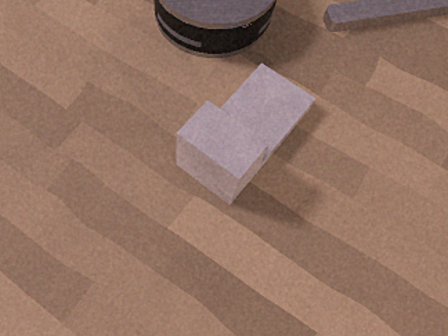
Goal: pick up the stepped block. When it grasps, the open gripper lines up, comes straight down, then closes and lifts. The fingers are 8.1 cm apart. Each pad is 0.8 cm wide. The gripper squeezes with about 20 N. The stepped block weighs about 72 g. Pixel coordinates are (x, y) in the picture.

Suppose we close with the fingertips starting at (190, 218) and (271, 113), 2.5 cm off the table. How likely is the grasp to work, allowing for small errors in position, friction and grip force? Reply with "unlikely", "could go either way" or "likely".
likely
